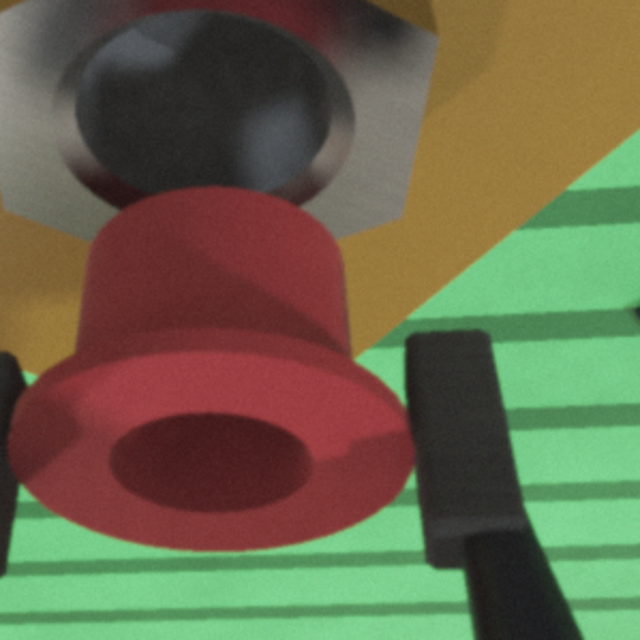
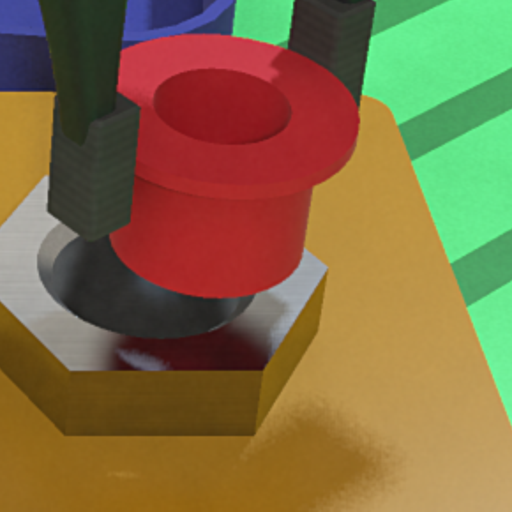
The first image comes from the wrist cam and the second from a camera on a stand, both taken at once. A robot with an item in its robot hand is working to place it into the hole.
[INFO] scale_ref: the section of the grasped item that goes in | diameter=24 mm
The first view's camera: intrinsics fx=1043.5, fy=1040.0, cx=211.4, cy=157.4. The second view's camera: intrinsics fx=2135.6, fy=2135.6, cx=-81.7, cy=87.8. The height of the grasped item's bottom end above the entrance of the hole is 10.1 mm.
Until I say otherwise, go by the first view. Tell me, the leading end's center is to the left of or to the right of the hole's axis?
right
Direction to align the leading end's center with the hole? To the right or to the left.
left
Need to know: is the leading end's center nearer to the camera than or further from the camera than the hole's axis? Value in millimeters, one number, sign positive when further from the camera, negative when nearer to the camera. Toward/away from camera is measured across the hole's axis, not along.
9
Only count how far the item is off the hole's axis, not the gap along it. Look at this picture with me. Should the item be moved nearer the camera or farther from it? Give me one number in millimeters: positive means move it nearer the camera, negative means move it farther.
+9 mm
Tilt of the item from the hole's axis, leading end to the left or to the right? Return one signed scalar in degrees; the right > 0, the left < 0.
0
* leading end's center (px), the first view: [215, 274]
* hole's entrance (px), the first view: [202, 131]
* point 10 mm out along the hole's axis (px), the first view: [199, 210]
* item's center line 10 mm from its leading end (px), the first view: [213, 365]
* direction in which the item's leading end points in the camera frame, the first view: [0.02, -0.71, 0.70]
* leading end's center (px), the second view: [206, 237]
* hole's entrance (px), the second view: [147, 267]
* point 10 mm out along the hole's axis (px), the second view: [153, 204]
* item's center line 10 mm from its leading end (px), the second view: [214, 171]
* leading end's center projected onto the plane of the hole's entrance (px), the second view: [198, 301]
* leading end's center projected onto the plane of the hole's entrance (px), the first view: [217, 194]
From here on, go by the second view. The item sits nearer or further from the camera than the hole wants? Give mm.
Nearer, 6 mm.
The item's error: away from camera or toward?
Toward the camera.
